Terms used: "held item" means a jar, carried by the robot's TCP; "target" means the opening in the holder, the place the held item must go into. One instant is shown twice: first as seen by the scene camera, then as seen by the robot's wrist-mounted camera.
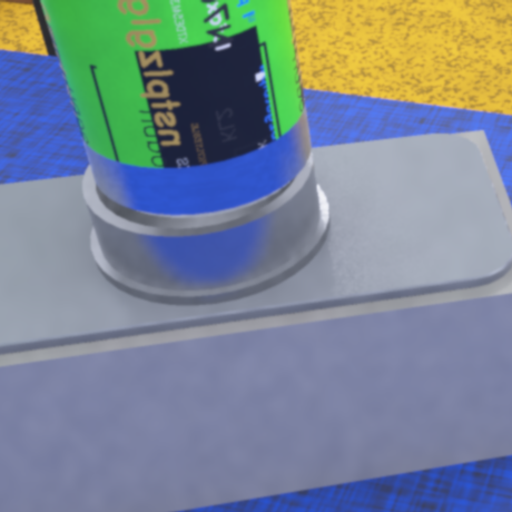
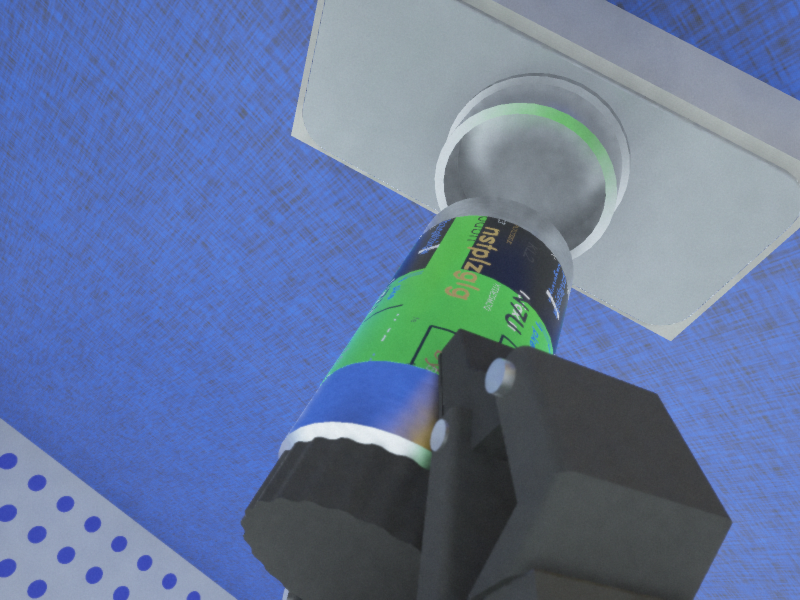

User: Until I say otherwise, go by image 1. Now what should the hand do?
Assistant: Shift the jar 1.6 mm left and 17.2 mm away from the camera. Then guide it straight in.
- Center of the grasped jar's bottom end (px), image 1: (205, 162)
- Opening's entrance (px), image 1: (199, 168)
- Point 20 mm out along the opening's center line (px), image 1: (181, 91)
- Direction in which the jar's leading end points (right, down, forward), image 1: [0.00, 0.77, 0.64]
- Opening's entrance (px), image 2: (520, 193)
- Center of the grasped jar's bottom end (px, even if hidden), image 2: (494, 263)
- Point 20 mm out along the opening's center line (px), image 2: (503, 230)
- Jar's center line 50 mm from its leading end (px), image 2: (442, 382)
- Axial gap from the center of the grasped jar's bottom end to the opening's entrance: 12.0 mm
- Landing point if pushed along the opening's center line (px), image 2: (504, 242)
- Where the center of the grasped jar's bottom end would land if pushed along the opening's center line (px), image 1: (216, 208)
